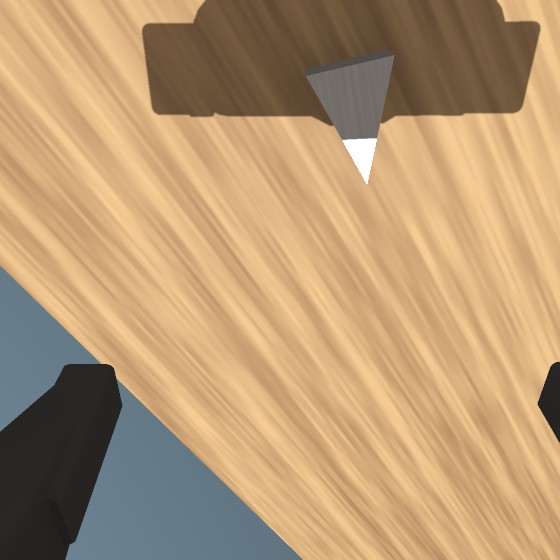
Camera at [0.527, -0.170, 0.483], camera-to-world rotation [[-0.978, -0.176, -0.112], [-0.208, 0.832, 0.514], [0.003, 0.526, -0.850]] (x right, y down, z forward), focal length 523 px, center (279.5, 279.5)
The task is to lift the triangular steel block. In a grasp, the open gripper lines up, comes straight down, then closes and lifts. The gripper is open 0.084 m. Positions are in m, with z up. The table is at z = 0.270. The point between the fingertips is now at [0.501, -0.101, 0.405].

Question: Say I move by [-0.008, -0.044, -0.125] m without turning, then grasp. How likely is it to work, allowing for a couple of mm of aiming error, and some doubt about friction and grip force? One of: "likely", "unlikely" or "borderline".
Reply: borderline

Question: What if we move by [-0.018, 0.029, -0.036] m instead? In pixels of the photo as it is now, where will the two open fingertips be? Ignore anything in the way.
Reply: [210, 382] and [500, 381]

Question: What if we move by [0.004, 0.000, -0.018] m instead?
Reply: [121, 326] and [491, 324]

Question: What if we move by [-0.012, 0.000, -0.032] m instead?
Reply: [198, 305] and [531, 303]

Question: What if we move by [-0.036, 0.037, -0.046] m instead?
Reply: [264, 386] and [529, 385]
